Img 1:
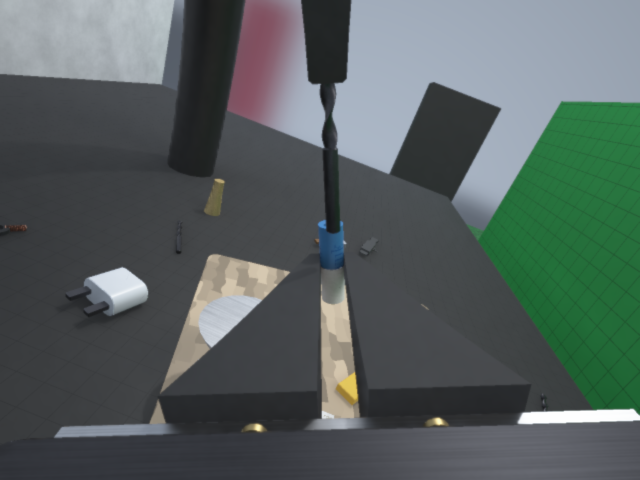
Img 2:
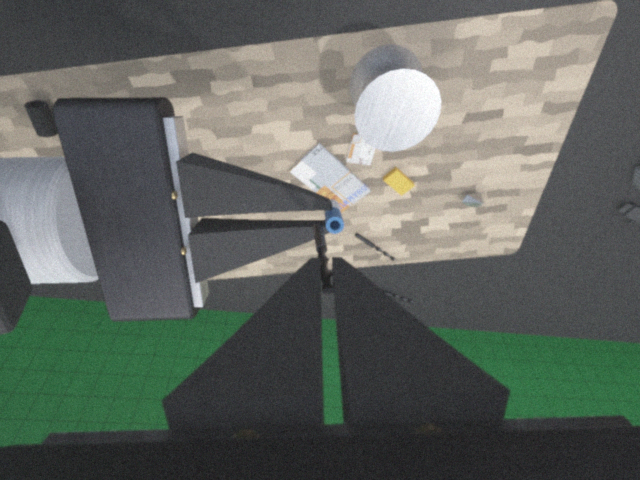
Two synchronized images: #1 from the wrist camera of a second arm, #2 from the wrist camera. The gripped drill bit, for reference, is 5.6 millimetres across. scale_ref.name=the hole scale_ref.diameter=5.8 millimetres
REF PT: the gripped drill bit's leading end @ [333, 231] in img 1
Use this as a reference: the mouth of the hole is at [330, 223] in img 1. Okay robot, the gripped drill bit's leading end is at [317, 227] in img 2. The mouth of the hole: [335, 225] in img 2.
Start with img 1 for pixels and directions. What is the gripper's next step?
Swing the gripped drill bit's rear end 2° toward the viewer, pivoting on its leading end. Shift the gripped drill bit 1 mm to the left and 10 mm away from the viewer. Then slide it straight in.
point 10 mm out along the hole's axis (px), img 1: [329, 200]
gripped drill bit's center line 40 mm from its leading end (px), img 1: [329, 121]
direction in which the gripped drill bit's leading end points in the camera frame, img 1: [0.05, 0.92, 0.38]
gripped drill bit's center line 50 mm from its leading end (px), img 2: [324, 267]
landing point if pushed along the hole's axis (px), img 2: [317, 227]
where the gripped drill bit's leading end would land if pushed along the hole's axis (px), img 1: [333, 233]
